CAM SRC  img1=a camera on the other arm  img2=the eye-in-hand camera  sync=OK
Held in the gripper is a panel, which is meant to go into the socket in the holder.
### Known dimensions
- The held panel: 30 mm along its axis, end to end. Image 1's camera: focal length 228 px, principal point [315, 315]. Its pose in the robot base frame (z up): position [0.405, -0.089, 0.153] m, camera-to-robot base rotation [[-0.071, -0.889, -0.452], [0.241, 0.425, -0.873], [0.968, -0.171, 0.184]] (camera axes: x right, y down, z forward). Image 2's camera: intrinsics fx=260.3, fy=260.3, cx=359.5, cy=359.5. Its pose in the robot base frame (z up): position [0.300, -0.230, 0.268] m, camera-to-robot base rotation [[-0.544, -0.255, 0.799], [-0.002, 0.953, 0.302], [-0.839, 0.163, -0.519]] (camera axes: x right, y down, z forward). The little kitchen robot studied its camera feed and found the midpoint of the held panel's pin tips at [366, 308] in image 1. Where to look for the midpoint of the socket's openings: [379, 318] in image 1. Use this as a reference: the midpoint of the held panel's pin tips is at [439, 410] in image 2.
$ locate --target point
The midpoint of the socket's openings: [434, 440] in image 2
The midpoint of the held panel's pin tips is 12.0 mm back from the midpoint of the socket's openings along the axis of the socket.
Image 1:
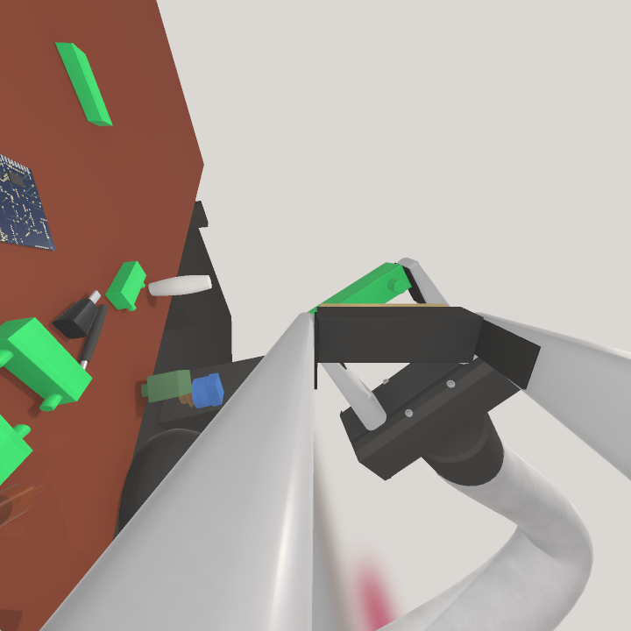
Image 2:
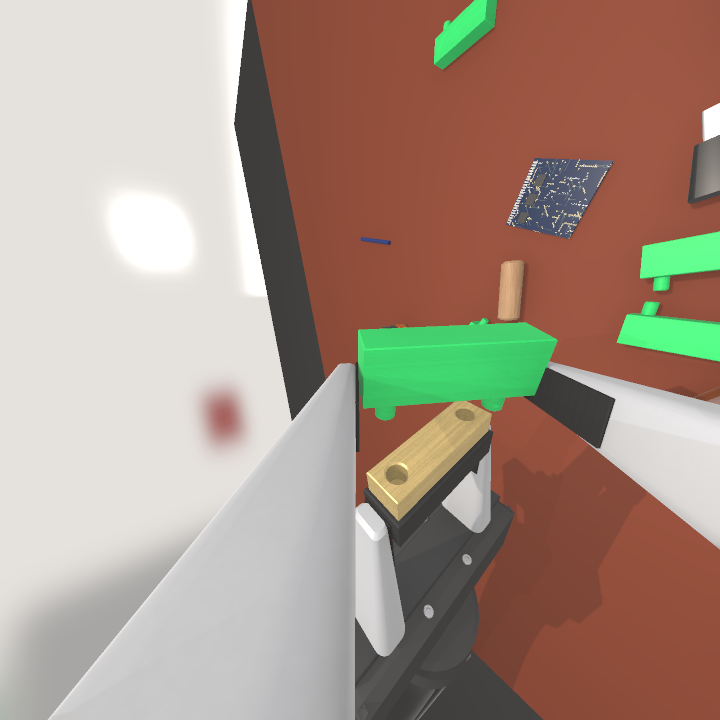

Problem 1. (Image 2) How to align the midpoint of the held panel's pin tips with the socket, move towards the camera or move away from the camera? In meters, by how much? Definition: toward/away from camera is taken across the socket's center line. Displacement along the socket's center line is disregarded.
Towards, 0.0035 m
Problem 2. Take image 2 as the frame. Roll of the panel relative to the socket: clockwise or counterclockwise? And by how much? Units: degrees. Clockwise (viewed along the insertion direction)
Clockwise, 32°
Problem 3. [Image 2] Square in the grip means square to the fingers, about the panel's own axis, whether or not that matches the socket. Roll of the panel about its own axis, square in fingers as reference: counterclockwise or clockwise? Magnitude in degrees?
Counterclockwise, 6°
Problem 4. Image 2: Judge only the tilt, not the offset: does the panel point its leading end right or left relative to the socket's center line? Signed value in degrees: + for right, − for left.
-6
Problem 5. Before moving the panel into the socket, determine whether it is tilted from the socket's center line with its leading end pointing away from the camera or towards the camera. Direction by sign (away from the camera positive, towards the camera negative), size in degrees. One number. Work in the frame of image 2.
-4
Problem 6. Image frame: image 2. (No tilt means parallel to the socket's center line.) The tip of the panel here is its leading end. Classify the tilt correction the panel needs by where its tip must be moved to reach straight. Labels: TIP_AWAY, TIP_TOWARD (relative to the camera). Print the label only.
TIP_AWAY
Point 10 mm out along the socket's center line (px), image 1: [374, 312]
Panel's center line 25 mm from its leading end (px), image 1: [353, 298]
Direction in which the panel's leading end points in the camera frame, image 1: [0.12, 0.28, -0.95]
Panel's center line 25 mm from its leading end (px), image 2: [451, 348]
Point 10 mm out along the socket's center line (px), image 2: [435, 420]
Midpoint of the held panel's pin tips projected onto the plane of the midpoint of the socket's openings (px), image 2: [437, 433]
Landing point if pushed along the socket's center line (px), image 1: [372, 316]
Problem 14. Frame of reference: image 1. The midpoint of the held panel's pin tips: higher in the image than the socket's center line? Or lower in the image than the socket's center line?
Higher
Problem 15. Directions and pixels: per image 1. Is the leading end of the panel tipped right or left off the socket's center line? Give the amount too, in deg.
Right, 7°
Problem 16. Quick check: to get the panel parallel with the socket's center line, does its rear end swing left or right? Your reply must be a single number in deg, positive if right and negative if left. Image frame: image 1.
7
